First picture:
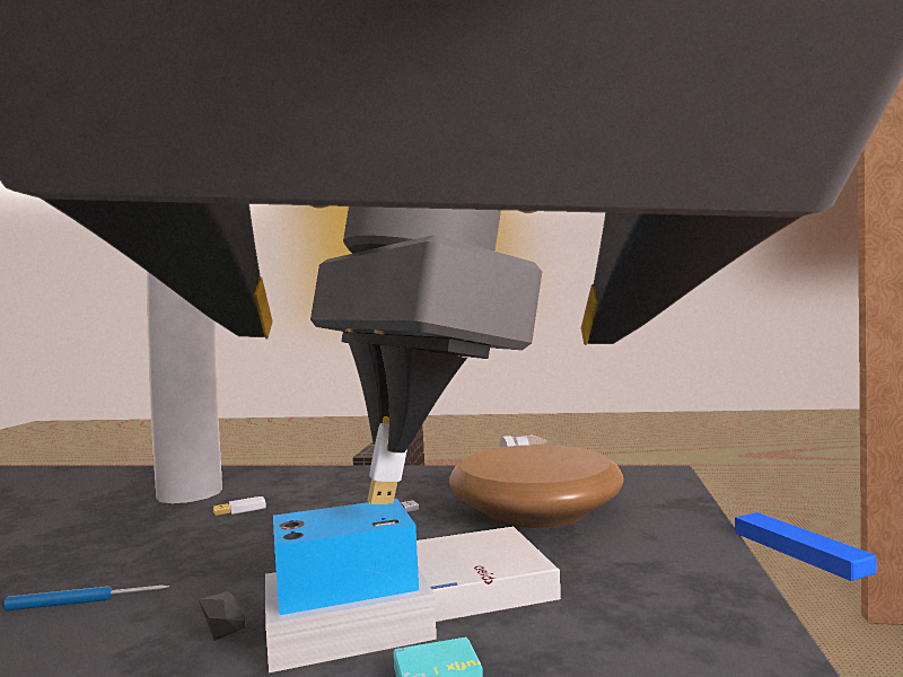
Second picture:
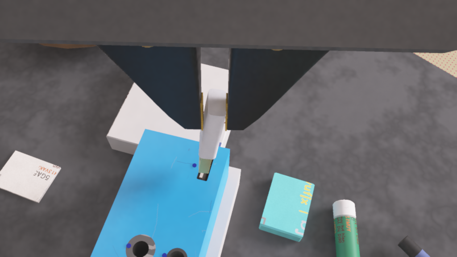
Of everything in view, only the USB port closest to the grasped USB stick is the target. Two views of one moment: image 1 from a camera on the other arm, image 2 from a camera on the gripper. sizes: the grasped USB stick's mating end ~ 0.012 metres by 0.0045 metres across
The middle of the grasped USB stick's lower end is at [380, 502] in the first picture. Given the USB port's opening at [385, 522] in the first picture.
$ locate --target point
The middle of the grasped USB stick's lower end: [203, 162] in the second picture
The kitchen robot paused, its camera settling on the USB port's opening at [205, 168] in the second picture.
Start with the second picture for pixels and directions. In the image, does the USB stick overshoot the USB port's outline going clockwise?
No.
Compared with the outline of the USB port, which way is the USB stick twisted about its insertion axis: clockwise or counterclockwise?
It's twisted counterclockwise.
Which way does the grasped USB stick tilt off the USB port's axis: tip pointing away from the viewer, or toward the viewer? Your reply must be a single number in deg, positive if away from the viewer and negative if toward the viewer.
-10
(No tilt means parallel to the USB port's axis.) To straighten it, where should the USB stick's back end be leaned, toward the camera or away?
It should be leaned toward the camera.
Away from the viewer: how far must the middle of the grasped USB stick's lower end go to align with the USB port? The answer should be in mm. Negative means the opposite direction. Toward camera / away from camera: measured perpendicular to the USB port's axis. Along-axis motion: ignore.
1.9
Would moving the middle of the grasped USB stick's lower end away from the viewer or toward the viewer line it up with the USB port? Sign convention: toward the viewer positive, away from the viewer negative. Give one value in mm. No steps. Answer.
-1.9
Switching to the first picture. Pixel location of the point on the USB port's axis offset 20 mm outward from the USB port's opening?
[383, 482]
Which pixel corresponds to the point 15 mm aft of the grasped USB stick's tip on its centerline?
[386, 472]
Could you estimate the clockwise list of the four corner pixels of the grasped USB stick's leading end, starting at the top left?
[367, 501], [389, 500], [393, 504], [370, 504]
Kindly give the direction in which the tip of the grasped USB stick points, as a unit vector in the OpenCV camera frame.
[-0.20, 0.98, 0.09]
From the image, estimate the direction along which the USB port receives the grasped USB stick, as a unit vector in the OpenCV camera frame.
[0.05, 1.00, 0.06]
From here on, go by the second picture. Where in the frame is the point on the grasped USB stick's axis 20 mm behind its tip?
[210, 133]
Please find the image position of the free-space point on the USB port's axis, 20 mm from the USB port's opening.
[204, 148]
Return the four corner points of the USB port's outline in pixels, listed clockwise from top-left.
[203, 155], [214, 157], [206, 181], [196, 178]
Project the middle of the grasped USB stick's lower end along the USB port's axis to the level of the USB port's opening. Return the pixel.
[204, 171]
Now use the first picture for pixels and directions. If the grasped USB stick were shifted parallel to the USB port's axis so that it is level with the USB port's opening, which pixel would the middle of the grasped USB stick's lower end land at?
[381, 523]
